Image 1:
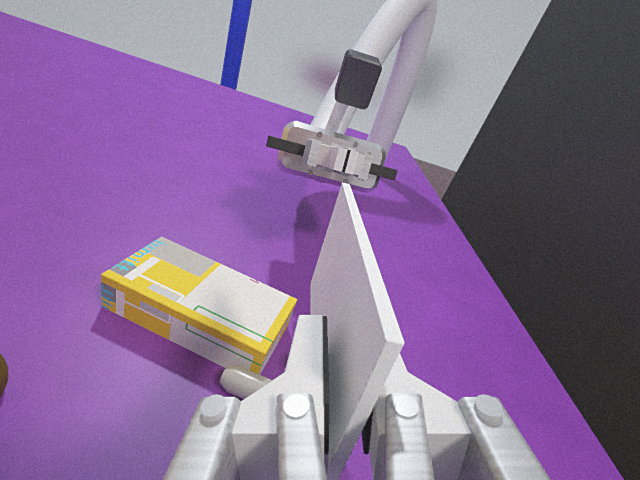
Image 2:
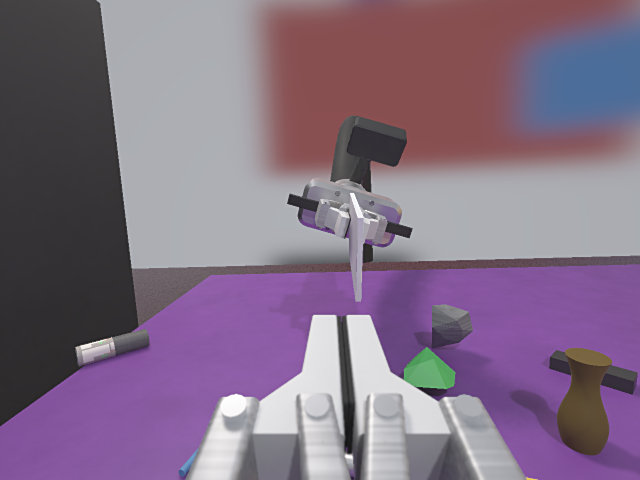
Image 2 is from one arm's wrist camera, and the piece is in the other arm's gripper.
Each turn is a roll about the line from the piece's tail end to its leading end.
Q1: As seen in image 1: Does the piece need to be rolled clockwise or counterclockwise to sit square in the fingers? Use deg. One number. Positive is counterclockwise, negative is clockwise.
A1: 16

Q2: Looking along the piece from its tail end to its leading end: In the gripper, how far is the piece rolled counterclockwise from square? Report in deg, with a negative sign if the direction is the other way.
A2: -16
